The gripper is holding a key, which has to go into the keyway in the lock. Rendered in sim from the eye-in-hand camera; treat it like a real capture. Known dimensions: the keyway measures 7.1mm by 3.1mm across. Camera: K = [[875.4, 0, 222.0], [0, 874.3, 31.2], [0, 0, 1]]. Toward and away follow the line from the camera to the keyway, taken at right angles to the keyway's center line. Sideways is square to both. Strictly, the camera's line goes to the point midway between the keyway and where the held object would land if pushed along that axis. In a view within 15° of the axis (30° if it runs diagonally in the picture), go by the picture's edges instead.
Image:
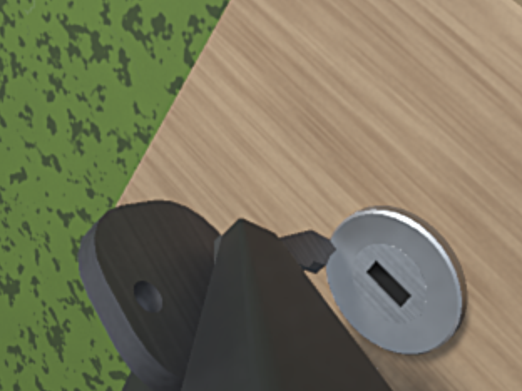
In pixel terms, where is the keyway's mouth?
(388,283)

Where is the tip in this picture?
(327,248)

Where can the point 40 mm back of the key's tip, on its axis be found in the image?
(160,298)

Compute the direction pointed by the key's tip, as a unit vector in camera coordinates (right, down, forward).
[0.58, 0.06, 0.81]

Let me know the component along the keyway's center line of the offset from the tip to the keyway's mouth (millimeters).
2.2 mm

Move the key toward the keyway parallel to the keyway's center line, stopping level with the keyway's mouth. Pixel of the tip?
(335,243)

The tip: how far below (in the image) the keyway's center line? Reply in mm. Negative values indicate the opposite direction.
-9.3

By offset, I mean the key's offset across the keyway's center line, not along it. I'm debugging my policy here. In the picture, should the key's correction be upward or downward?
Downward

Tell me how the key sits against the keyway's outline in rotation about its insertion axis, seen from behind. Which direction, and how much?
Clockwise, 7 degrees

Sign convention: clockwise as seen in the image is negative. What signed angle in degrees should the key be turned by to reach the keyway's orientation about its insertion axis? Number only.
7

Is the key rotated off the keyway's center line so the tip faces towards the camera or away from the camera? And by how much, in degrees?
away, 11 degrees

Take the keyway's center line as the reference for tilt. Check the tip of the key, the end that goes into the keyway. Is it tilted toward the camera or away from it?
Away from it

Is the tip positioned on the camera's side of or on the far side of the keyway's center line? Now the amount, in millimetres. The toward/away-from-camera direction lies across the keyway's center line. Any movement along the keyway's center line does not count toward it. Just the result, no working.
far side, 3.6 mm

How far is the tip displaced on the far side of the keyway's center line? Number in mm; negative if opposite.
3.6

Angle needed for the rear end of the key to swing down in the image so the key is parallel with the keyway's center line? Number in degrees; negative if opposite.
8

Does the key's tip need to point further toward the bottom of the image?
No
